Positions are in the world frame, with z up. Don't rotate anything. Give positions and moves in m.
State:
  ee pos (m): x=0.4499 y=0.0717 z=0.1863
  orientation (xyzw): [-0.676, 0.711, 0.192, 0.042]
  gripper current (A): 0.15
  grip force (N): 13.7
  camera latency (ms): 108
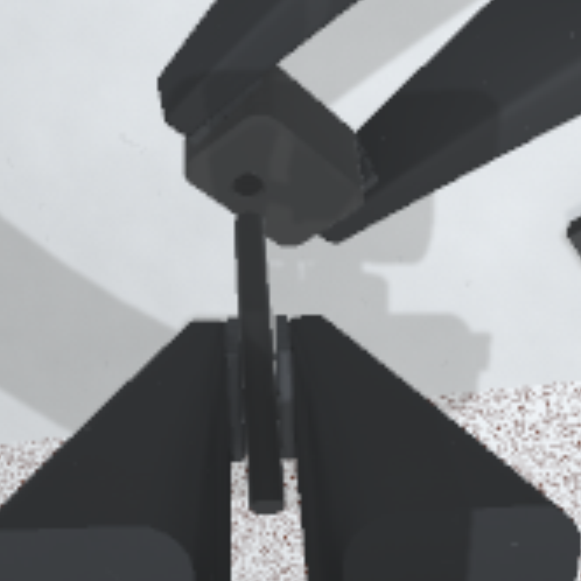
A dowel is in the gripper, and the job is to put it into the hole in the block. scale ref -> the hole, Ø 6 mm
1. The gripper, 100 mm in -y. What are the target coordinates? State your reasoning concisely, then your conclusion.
Now at x=0.4499 y=0.0717 z=0.1863
Move by x=0.0000 y=-0.1000 z=0.0000
x: 0.4499 + 0.0000 = 0.4499
y: 0.0717 - 0.1000 = -0.0283
z: 0.1863 + 0.0000 = 0.1863
Answer: x=0.4499 y=-0.0283 z=0.1863
